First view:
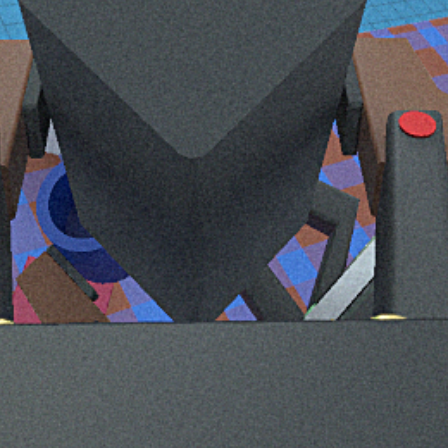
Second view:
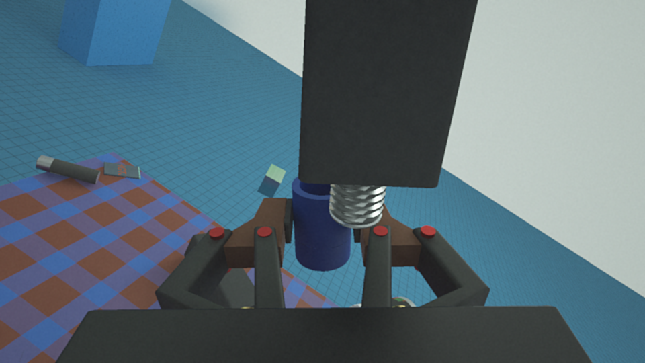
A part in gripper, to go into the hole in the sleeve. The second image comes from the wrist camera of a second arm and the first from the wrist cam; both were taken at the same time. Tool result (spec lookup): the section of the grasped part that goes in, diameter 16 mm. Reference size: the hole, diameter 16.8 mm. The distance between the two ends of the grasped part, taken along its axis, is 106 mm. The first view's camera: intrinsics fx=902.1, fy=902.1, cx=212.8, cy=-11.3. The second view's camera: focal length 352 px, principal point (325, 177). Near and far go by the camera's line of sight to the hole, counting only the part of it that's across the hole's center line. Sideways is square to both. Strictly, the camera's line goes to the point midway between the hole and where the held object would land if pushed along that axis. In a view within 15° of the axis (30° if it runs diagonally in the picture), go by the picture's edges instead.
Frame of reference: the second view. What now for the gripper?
Tilt the part's rear end 3 degrees left and 3 degrees farther from the camera, pivoting on its leading end. Move the part 11 mm left and 25 mm farther from the camera. Then slide it straight in.
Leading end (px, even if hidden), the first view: (194, 243)
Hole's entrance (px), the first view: (85, 201)
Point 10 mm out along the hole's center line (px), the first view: (77, 187)
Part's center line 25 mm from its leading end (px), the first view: (193, 208)
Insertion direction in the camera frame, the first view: [0.06, 0.51, 0.86]
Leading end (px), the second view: (355, 213)
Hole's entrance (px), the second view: (322, 183)
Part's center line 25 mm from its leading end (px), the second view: (364, 135)
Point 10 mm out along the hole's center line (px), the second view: (322, 158)
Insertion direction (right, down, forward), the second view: [0.00, 0.89, 0.46]
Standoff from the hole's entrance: 4 mm
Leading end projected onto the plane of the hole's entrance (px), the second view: (354, 223)
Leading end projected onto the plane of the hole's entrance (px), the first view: (195, 247)

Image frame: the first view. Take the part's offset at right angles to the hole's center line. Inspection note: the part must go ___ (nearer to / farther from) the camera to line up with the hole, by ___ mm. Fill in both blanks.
Farther from, 21 mm
